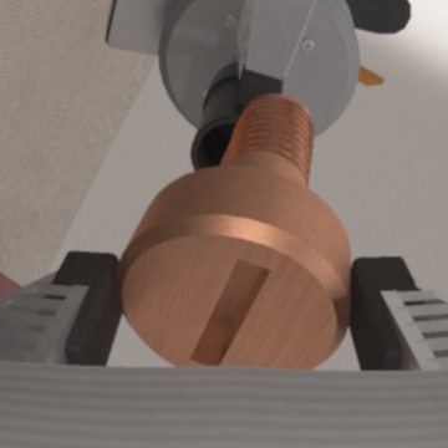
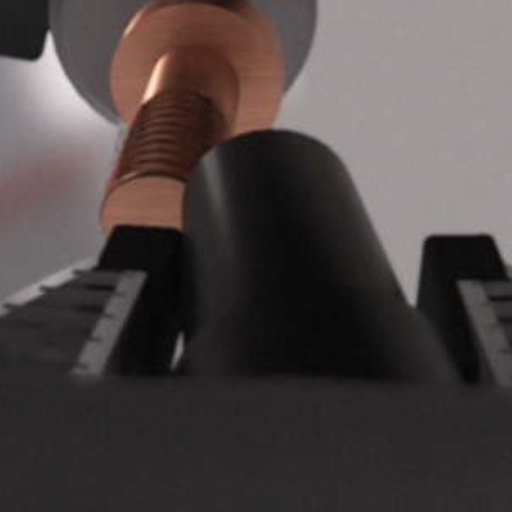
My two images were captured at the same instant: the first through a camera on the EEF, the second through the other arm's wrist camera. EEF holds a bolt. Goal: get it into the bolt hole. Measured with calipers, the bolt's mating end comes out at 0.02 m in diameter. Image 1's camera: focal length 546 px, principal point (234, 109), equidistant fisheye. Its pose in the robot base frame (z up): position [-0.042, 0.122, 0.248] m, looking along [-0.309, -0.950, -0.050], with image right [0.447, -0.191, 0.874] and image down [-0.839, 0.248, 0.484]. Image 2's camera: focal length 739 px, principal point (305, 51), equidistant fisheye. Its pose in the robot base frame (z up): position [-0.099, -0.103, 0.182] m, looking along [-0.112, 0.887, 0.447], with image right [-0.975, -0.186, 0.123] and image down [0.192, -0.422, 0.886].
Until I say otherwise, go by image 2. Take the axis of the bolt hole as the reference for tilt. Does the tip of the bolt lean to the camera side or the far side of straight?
It leans to the far side, by 4°.
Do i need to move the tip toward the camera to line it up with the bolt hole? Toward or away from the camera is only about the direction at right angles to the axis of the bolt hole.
Yes
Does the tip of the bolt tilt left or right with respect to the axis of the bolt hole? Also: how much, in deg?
7 degrees left
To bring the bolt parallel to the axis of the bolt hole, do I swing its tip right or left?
Right
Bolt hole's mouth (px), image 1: (232, 157)
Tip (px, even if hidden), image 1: (276, 127)
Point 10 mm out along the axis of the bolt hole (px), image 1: (229, 172)
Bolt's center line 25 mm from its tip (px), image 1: (264, 177)
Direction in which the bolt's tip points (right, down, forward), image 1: [0.18, -0.41, 0.89]
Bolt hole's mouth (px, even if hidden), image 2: (269, 207)
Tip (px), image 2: (159, 226)
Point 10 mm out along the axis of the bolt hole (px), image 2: (262, 175)
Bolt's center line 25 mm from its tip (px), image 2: (179, 148)
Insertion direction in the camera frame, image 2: [0.15, 0.30, -0.94]
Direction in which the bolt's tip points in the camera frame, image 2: [0.03, 0.37, -0.93]
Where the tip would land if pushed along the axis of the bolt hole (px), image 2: (158, 259)
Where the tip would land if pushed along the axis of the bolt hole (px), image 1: (277, 115)
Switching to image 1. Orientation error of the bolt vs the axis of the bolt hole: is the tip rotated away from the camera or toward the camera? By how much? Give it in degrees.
6 degrees toward
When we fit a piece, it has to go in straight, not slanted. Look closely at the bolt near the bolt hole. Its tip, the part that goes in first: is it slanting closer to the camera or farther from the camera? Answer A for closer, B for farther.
A
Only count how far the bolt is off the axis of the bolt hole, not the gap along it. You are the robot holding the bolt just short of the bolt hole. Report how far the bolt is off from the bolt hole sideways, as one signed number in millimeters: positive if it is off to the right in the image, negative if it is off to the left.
+10.9 mm
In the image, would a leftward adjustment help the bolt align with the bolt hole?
Yes
